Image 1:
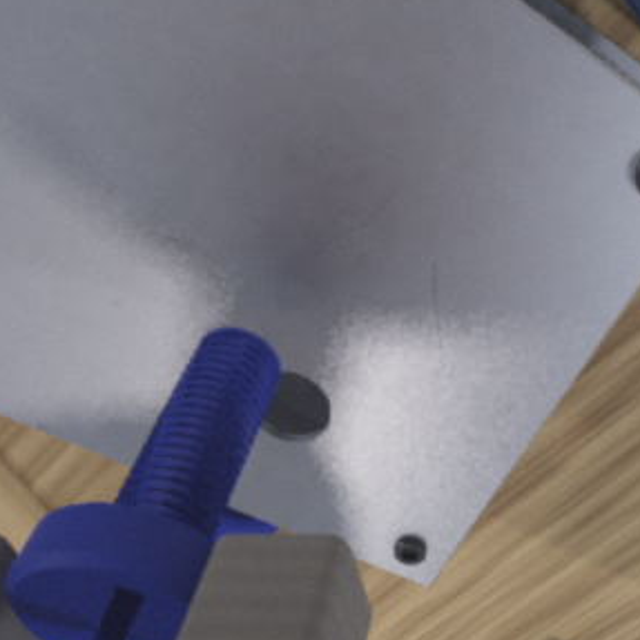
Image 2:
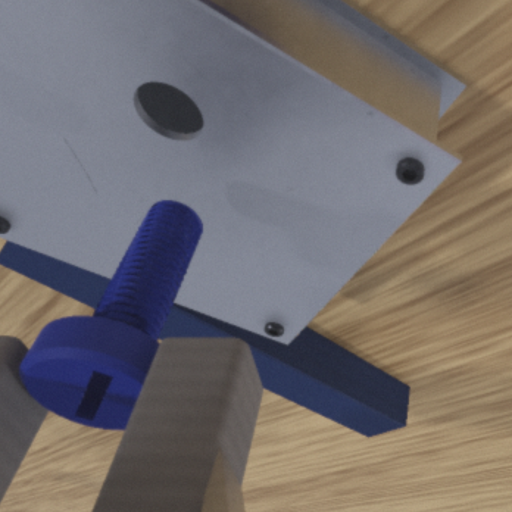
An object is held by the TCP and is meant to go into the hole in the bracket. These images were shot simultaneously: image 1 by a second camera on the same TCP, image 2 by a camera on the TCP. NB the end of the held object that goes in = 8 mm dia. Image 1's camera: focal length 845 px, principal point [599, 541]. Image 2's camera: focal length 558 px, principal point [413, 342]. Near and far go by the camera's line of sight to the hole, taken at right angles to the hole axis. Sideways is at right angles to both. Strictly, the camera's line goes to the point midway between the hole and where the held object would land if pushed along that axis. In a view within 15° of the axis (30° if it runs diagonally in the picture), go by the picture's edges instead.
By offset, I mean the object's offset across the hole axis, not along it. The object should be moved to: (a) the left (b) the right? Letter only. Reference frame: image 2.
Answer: a
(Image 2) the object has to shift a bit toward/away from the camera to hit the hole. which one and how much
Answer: toward, 9.2 mm
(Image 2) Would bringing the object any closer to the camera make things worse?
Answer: No
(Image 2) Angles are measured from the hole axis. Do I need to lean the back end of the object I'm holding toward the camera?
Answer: No.
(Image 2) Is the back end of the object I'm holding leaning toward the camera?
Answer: Yes.
